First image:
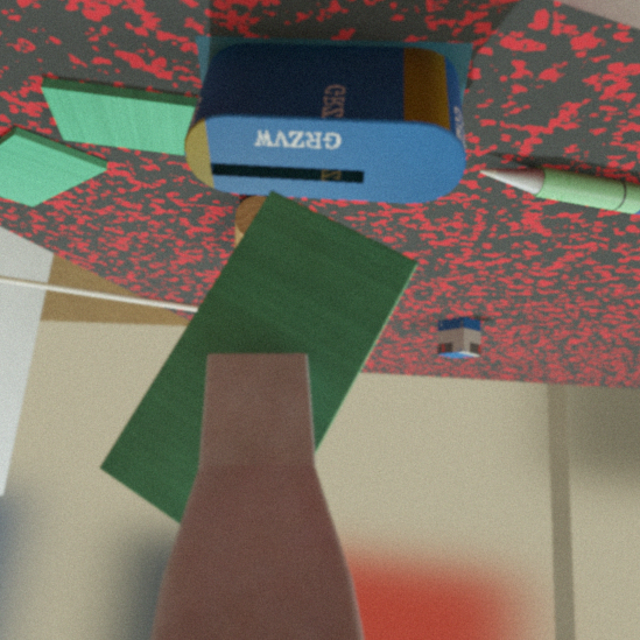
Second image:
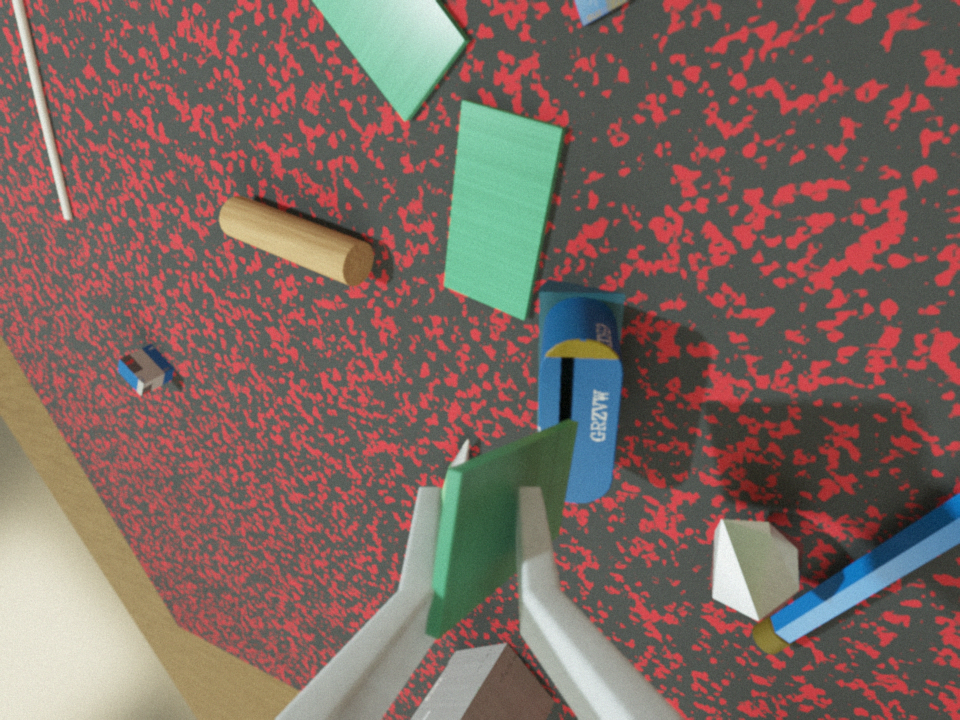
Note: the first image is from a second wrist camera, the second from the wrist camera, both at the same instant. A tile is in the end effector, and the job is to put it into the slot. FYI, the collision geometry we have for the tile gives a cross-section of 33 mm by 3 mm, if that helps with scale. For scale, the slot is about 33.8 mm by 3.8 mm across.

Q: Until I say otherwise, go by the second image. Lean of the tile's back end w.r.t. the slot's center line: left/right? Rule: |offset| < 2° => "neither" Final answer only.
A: Left
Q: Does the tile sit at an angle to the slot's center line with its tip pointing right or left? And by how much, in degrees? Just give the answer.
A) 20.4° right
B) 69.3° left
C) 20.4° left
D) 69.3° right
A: A
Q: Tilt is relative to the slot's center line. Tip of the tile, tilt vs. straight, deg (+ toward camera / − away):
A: -27.0°
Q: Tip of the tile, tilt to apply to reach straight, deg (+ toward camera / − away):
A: 27.0°
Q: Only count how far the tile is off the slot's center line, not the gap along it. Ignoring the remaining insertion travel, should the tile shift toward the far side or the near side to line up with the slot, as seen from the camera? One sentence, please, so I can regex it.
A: It should shift toward the near side.
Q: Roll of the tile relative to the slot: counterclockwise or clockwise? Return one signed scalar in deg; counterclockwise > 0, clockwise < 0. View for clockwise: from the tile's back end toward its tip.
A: -2.7
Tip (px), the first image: (342,226)
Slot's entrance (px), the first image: (286,173)
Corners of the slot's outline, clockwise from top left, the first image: (209,162), (364,170), (363,183), (211,175)
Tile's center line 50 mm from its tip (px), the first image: (211,452)
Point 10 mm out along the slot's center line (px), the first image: (280,205)
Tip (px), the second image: (564,477)
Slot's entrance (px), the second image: (565,407)
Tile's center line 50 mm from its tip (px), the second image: (476,534)
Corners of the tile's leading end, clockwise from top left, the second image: (568,419), (579,421), (559,535), (549,531)
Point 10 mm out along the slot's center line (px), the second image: (565,428)
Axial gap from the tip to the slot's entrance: 15.1 mm
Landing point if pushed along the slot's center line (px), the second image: (564,443)
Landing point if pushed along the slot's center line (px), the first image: (346,175)
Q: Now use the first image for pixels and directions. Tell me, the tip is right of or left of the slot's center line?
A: Right
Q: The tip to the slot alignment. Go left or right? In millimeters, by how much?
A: Left, 13.0 mm
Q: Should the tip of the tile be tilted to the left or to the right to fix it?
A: The tip should be tilted to the left.
